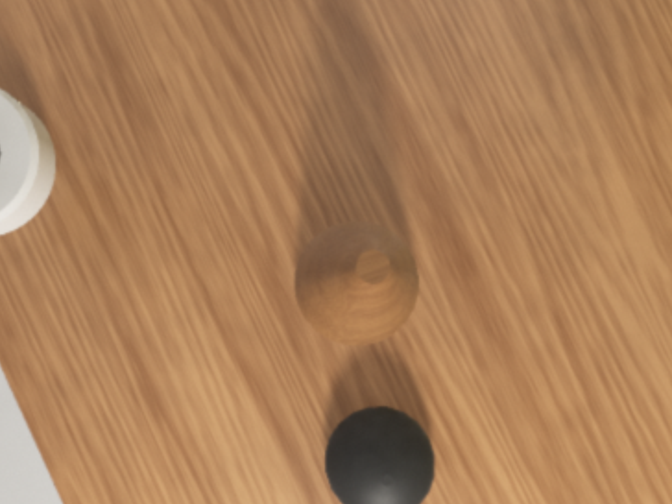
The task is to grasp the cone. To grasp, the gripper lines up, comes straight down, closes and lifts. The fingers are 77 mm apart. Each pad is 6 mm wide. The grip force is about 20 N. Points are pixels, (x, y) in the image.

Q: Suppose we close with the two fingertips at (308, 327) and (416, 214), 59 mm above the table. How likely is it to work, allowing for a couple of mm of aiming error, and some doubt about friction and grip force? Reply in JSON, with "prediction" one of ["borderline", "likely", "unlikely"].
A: {"prediction": "likely"}
